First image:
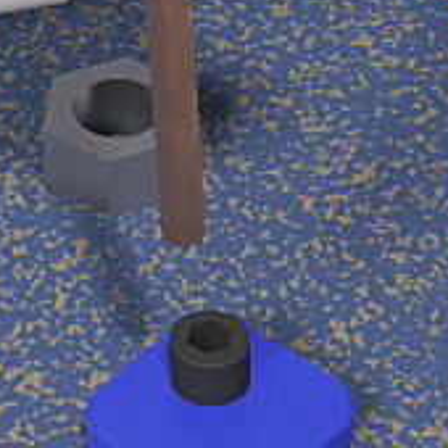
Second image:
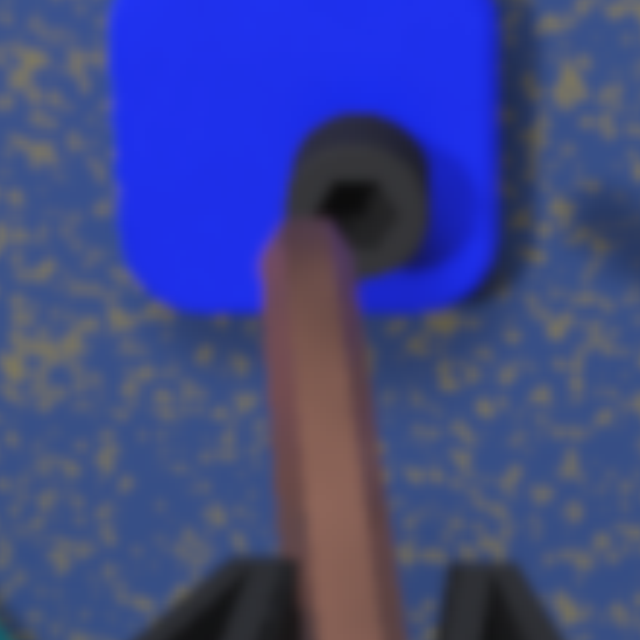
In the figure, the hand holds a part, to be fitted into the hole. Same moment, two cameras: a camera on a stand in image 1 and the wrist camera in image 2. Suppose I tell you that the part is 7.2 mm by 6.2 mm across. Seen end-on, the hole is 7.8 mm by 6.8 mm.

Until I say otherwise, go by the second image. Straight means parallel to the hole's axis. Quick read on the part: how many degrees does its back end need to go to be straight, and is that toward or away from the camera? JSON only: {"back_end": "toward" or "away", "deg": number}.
{"back_end": "toward", "deg": 2.3}
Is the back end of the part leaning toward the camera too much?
No
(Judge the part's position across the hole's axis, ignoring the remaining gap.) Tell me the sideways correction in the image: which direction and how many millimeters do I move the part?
Right, 3.8 mm
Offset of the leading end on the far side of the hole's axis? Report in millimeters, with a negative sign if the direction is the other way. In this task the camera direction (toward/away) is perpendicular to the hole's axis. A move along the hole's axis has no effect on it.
-8.7
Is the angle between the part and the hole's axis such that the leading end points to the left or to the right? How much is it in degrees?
6.3 degrees left
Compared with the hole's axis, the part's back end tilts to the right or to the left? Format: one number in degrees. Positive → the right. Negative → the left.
6.3
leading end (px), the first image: [183, 237]
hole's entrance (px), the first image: [209, 336]
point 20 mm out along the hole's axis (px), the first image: [209, 247]
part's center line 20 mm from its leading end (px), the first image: [176, 131]
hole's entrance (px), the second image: [356, 215]
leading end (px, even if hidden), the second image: [305, 252]
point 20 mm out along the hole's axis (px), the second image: [346, 306]
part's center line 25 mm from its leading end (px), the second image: [322, 411]
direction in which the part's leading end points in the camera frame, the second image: [-0.16, -0.41, 0.90]
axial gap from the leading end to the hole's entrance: 30.2 mm
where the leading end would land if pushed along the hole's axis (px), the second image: [325, 119]
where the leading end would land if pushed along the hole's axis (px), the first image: [185, 374]
